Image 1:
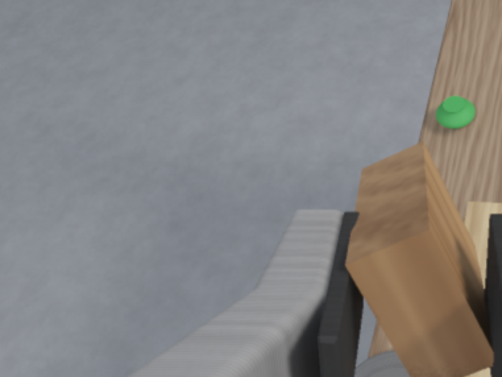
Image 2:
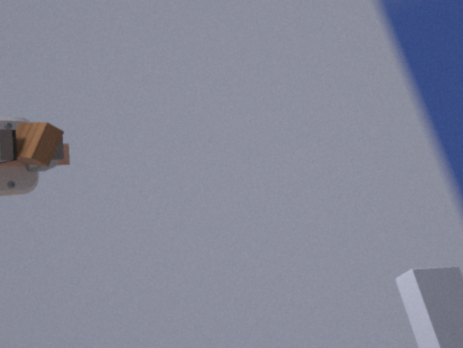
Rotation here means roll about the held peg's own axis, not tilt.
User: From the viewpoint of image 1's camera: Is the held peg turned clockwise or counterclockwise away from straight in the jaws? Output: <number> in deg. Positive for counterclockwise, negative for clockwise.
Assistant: 25.7

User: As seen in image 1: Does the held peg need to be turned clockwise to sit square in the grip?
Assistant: yes

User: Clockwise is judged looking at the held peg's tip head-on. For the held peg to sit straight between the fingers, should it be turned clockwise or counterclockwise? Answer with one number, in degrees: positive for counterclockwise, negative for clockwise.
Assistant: 25.7

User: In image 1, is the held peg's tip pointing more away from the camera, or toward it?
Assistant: away
